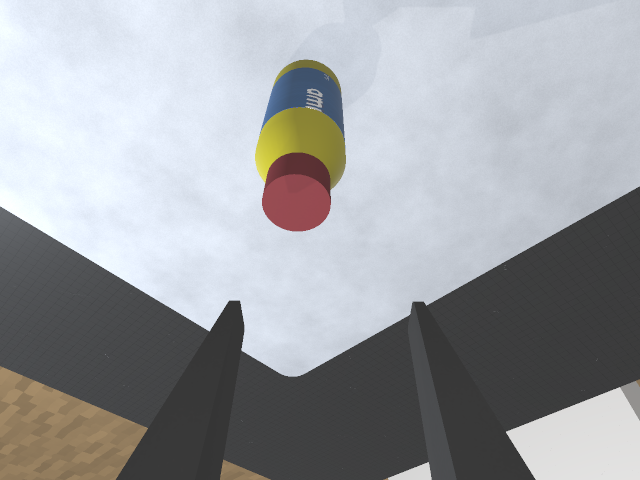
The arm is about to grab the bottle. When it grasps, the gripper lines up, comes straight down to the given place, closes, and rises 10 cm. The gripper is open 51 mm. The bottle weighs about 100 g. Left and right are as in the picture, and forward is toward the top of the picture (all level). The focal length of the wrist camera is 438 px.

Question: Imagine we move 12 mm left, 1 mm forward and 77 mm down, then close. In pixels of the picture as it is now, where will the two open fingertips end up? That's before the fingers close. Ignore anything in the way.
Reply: [240, 180] and [356, 180]

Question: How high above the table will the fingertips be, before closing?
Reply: 102 mm

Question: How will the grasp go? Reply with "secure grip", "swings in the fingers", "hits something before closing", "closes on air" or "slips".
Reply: secure grip

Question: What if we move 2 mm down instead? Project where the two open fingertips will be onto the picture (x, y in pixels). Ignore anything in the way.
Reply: [243, 308] and [409, 309]

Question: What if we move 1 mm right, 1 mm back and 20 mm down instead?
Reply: [254, 269] and [403, 270]

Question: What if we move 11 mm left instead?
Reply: [205, 313] and [373, 313]

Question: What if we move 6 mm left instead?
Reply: [221, 313] and [388, 314]
